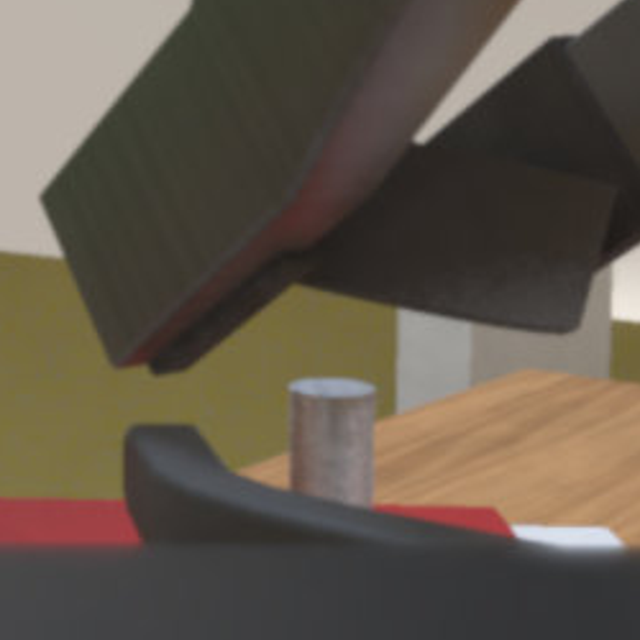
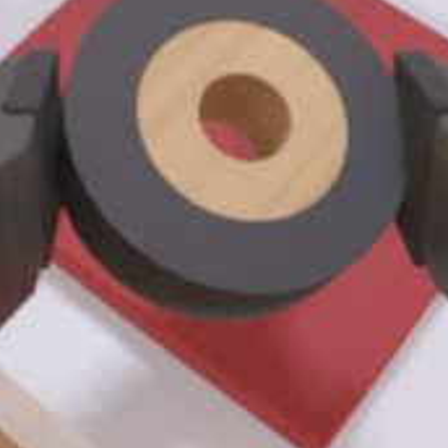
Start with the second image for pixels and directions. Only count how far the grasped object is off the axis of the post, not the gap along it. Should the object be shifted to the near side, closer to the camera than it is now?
No
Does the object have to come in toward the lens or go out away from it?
out
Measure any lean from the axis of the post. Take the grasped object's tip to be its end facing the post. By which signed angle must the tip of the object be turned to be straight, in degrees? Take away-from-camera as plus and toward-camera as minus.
-3°
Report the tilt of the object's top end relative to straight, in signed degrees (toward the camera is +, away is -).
+3°
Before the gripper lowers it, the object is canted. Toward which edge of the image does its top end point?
Right
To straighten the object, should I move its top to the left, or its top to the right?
Top to the left
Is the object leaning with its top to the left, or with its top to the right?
Top to the right
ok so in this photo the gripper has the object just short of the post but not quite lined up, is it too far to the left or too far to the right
too far to the left
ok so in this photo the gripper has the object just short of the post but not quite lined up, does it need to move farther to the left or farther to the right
farther to the right
